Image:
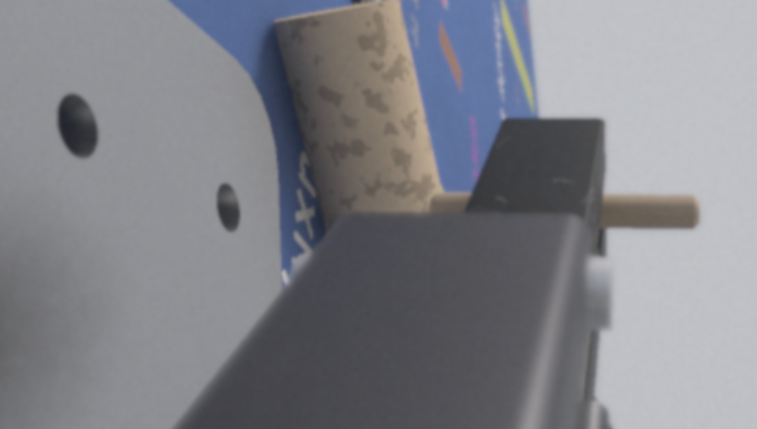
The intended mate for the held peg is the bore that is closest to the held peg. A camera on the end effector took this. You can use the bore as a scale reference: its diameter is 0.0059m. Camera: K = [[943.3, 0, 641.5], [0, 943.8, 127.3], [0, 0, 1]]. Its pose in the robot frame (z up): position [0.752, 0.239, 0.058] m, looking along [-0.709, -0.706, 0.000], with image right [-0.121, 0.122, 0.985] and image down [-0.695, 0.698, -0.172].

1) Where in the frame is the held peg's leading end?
[431, 209]
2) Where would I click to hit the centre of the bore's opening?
[228, 207]
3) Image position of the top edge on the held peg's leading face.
[431, 197]
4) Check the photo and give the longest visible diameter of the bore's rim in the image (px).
50 px
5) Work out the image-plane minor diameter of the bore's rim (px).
22 px
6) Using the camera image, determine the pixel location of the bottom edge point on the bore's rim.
[232, 232]
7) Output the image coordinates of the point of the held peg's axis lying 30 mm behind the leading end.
[679, 212]
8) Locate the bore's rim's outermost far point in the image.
[239, 206]
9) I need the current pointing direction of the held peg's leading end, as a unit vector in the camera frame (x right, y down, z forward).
[-1.00, -0.01, 0.01]
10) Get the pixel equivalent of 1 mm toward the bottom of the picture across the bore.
8.5
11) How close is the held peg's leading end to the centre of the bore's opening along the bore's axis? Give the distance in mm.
22.7 mm
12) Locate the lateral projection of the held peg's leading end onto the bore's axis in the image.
[418, 174]
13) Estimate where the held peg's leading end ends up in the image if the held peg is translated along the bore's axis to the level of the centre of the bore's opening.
[246, 242]
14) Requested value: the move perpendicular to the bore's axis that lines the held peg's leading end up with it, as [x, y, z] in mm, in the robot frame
[5.5, -0.9, 0.0]
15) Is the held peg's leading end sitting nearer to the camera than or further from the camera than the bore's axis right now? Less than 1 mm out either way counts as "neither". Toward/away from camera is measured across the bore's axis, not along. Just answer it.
Further
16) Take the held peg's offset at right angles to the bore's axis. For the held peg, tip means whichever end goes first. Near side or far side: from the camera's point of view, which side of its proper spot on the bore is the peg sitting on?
Far side
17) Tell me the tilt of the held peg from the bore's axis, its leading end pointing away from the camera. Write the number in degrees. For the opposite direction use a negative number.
+1
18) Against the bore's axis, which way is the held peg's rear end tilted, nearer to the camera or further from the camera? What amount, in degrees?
Nearer, 1°
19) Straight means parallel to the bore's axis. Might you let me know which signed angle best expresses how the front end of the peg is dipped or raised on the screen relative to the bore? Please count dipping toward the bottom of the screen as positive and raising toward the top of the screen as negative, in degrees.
-10°
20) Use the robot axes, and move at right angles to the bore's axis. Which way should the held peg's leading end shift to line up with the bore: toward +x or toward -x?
+x
